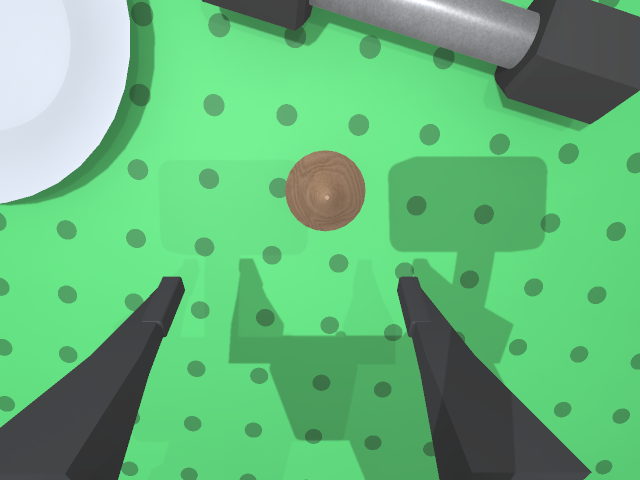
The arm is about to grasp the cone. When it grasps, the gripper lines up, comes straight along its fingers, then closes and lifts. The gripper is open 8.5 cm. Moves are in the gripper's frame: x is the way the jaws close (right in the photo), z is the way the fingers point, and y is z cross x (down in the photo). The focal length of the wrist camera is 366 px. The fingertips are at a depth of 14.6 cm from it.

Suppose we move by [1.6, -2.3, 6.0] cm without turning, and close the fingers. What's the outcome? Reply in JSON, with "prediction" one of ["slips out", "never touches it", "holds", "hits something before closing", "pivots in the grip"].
{"prediction": "never touches it"}

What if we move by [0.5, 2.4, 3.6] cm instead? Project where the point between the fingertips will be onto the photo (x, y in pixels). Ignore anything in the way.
[307, 268]

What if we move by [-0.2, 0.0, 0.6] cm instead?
[286, 272]

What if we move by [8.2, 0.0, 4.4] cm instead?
[462, 222]

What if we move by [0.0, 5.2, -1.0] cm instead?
[294, 381]

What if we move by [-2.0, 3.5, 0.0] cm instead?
[250, 339]

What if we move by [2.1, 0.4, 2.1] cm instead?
[340, 256]

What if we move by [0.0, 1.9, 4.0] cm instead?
[296, 256]

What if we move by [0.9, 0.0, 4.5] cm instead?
[313, 220]
